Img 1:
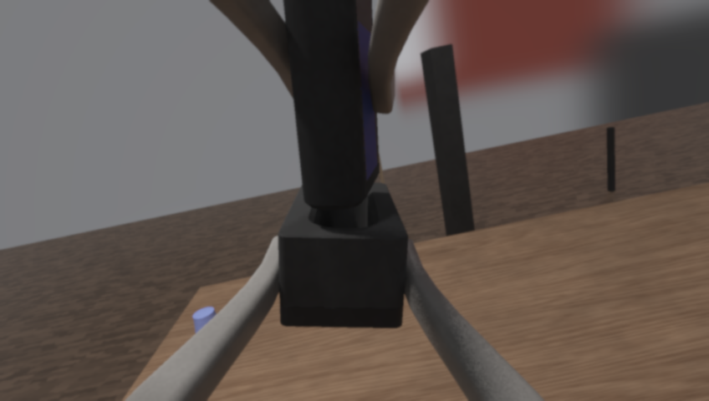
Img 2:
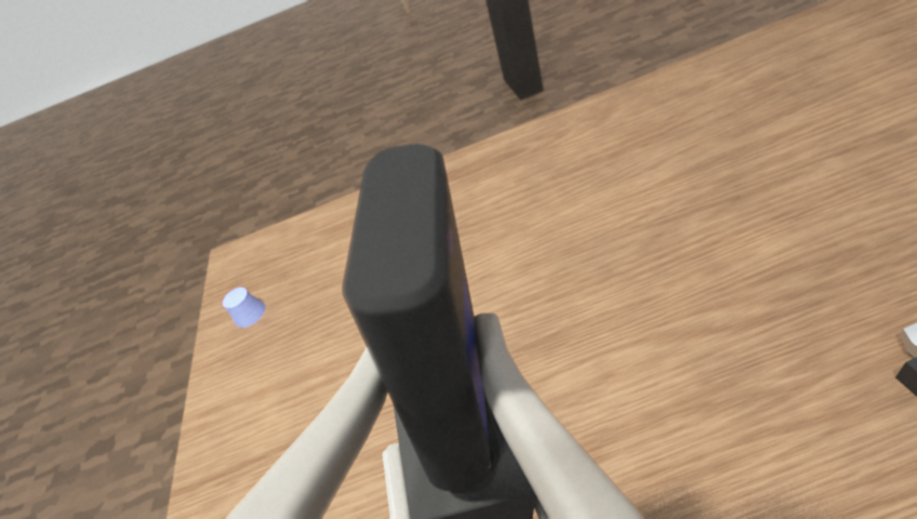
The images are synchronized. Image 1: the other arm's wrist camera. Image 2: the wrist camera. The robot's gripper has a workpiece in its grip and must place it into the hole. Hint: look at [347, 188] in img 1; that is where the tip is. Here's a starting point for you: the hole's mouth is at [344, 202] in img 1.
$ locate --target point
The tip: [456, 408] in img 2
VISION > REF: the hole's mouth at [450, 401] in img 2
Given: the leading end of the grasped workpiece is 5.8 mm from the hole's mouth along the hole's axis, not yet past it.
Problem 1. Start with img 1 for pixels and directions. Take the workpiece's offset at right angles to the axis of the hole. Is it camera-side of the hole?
Yes.

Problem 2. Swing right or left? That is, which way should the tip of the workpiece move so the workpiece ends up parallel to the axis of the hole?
Left

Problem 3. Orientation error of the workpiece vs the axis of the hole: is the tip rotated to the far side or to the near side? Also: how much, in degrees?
0°

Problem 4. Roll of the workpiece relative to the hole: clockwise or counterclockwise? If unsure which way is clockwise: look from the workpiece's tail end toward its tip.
Clockwise

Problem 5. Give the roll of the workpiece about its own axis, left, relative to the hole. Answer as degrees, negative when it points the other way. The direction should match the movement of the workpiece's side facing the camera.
11
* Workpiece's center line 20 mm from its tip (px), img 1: [341, 116]
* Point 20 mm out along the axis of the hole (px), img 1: [345, 135]
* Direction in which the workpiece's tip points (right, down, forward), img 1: [0.07, 0.96, 0.28]
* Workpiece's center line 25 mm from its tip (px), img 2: [439, 352]
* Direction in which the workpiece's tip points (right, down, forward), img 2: [0.15, 0.70, 0.69]
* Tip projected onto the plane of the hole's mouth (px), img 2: [457, 420]
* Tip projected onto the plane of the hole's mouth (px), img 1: [346, 208]

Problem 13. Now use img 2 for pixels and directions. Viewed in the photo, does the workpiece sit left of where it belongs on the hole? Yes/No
No

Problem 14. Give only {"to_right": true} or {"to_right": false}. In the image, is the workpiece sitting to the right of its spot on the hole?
{"to_right": true}
